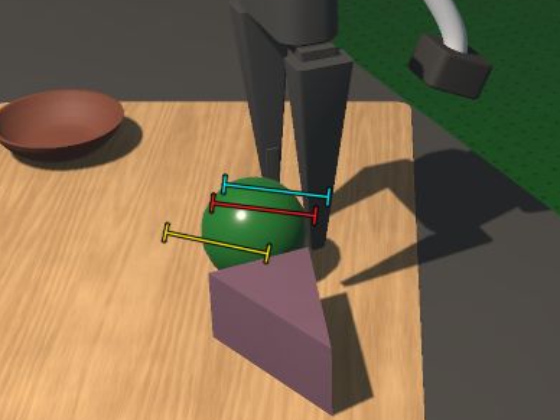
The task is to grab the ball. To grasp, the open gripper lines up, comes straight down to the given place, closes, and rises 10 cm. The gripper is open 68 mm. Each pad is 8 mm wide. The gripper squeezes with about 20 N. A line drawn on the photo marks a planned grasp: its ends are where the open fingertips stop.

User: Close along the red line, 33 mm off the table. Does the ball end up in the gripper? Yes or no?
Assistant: No
